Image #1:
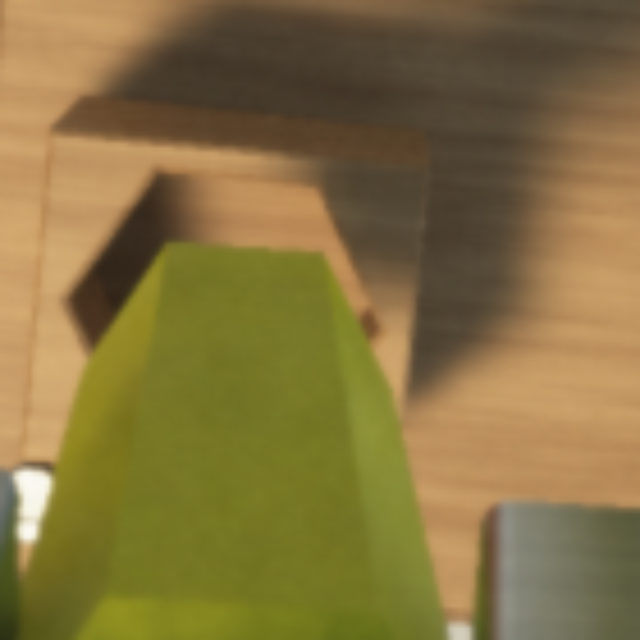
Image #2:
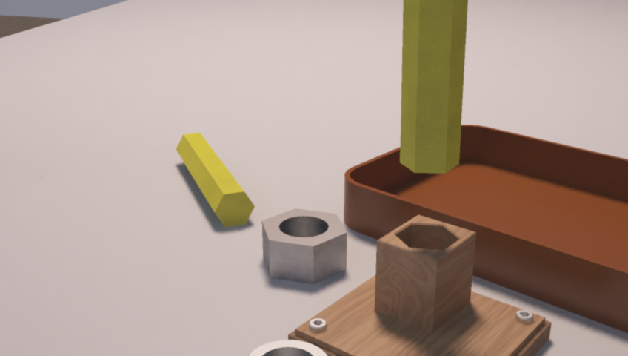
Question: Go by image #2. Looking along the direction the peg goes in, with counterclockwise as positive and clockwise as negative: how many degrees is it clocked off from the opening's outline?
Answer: 2°
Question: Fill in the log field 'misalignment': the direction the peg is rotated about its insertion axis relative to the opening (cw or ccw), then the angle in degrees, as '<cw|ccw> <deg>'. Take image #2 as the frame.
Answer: ccw 2
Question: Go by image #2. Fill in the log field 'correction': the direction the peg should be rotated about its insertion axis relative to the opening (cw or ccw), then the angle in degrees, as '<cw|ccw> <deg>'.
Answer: cw 2
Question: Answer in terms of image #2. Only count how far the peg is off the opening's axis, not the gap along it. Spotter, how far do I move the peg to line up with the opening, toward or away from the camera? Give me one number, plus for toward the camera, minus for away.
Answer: -1.9 mm
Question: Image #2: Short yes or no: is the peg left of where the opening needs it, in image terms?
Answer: Yes
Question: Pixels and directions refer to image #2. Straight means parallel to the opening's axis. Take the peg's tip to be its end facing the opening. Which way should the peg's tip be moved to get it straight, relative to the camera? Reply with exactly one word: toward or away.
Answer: toward
